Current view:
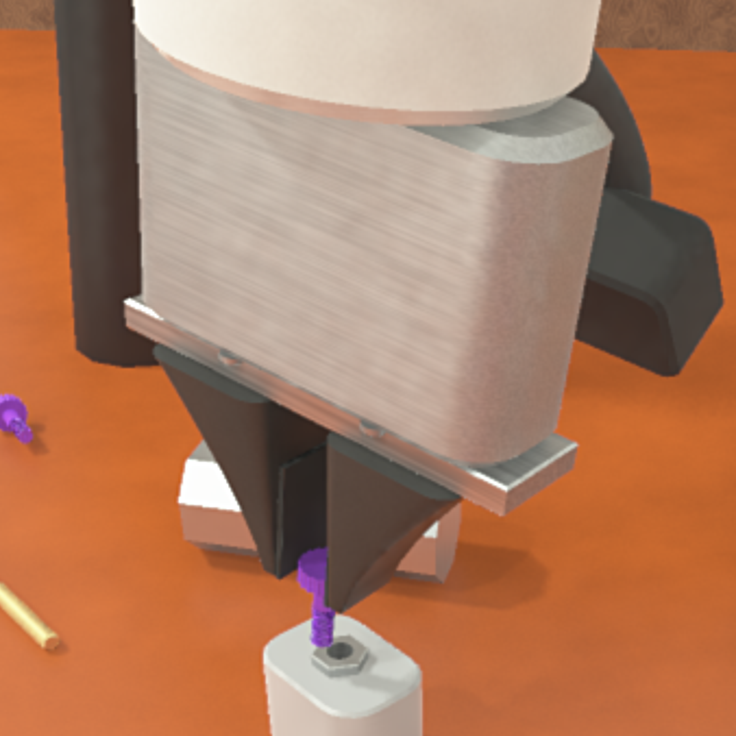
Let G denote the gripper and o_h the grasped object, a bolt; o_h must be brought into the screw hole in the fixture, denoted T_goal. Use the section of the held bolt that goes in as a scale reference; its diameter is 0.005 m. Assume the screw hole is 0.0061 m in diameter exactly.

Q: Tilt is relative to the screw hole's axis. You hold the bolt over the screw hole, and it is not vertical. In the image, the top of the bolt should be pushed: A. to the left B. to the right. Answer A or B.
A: A
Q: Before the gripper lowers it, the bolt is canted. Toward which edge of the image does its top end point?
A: Right
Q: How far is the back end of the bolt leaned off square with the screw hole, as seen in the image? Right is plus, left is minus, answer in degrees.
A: 6°
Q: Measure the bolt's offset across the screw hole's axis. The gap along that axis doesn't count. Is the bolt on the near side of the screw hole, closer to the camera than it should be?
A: Yes
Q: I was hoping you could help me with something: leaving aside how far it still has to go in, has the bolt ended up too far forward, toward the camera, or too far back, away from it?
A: forward
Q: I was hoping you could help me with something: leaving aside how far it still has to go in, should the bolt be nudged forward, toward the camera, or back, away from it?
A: back
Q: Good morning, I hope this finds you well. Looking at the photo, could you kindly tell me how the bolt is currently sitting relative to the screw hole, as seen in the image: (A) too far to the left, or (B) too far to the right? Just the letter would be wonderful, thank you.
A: A
